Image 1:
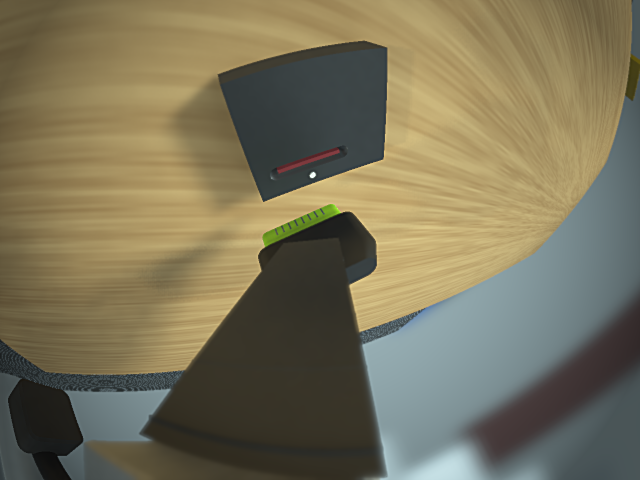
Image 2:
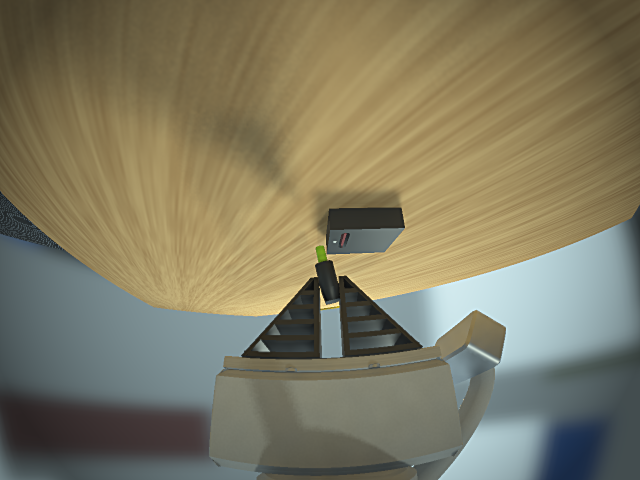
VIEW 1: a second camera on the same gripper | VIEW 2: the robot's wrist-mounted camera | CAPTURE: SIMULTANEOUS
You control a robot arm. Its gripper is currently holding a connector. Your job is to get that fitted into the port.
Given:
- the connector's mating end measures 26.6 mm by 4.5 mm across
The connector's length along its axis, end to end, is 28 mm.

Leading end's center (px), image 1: (299, 222)
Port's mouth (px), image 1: (310, 162)
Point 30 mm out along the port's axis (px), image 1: (354, 228)
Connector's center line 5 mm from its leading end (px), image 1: (304, 231)
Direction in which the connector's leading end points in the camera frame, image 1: [-0.35, -0.59, 0.73]
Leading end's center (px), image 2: (320, 252)
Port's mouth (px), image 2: (343, 241)
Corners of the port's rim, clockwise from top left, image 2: (341, 233), (350, 233), (345, 247), (337, 247)
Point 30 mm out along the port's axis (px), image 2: (346, 290)
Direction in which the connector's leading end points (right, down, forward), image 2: [-0.23, -0.91, 0.35]
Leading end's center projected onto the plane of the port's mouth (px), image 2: (319, 236)
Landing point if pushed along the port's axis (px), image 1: (290, 203)
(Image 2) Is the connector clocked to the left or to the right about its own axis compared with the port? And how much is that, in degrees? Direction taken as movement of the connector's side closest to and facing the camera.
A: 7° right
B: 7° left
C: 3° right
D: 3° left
D
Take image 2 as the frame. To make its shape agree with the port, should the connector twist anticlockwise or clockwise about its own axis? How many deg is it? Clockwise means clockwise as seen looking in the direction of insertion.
3° clockwise
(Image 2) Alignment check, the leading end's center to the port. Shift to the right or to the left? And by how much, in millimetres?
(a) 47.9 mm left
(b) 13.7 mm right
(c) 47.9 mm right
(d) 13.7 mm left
b
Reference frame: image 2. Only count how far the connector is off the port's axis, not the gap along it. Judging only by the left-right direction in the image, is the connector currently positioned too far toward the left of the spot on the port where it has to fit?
Yes
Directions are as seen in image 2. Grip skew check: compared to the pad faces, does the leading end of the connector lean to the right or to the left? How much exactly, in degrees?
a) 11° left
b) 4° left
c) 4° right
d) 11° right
a
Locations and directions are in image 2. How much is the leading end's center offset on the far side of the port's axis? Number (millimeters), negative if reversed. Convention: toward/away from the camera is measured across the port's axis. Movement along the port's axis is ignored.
-10.9
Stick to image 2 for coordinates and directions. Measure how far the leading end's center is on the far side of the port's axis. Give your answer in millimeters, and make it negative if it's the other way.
-10.9
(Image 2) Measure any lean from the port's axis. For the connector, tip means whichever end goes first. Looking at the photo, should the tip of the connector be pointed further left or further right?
It should be pointed further right.
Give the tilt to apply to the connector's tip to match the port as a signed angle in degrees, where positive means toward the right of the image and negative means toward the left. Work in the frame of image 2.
+11°
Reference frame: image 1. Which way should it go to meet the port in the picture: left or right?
Right
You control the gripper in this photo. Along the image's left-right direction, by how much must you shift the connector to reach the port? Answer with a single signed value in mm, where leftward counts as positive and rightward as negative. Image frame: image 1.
-12.6 mm
